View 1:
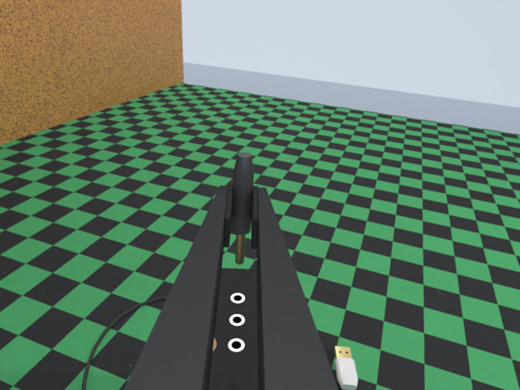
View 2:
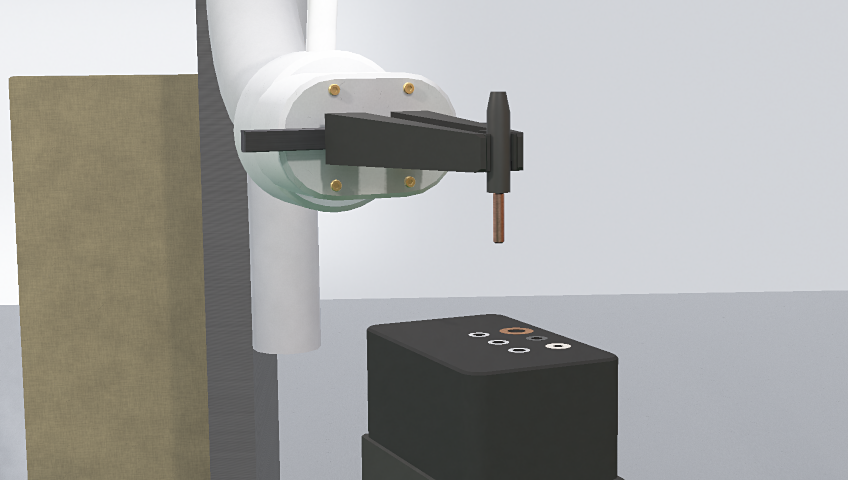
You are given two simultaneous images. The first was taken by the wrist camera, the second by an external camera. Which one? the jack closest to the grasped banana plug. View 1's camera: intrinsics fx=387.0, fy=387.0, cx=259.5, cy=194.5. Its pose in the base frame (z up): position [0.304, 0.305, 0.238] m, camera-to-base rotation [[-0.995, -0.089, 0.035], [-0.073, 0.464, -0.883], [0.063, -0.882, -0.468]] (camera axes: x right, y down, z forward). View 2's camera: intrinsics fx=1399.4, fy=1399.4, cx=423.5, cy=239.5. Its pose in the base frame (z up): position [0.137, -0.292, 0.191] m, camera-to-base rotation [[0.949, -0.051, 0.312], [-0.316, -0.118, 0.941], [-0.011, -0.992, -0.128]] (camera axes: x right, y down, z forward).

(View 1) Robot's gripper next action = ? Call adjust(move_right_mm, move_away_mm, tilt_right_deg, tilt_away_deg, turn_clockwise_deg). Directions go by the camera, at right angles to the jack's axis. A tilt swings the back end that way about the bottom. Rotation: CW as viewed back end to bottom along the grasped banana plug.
adjust(0.2, -0.2, 0, 0, 0)
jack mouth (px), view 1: (237, 319)
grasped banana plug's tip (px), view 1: (239, 262)
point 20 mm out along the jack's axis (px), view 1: (238, 289)
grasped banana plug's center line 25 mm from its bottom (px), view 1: (241, 215)
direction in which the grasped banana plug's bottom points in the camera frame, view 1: [-0.06, 0.88, 0.47]
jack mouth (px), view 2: (498, 342)
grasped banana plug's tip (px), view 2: (498, 243)
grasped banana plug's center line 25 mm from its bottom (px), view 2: (498, 172)
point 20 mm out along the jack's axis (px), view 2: (498, 286)
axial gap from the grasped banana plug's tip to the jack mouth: 36 mm
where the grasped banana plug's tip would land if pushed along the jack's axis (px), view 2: (499, 342)
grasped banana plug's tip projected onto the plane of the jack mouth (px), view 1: (236, 319)
